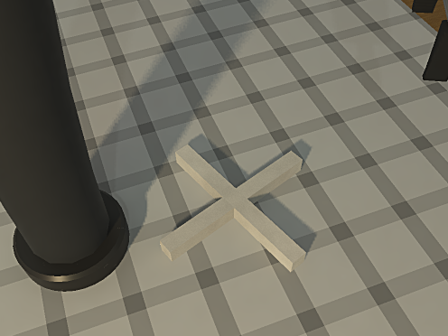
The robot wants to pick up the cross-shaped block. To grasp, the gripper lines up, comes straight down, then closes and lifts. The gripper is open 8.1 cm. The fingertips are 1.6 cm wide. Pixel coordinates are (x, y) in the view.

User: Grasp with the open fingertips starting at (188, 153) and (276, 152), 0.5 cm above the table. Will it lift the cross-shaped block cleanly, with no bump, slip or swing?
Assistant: No
